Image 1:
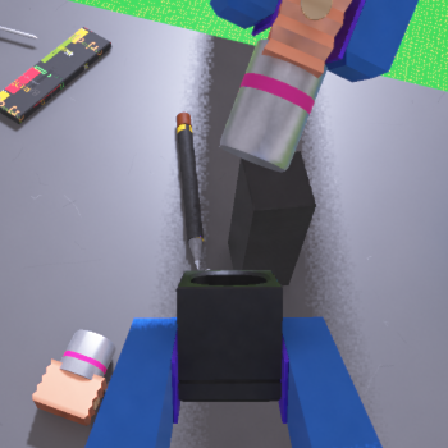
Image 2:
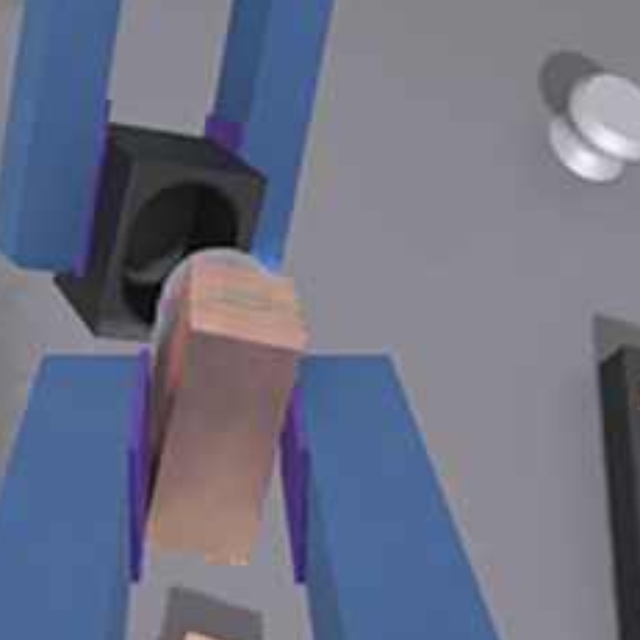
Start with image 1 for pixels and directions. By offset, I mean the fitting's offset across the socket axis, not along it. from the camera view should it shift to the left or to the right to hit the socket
to the left

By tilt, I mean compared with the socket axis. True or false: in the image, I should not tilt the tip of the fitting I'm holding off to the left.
True

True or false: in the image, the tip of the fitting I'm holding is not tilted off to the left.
False

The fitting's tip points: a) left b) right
a
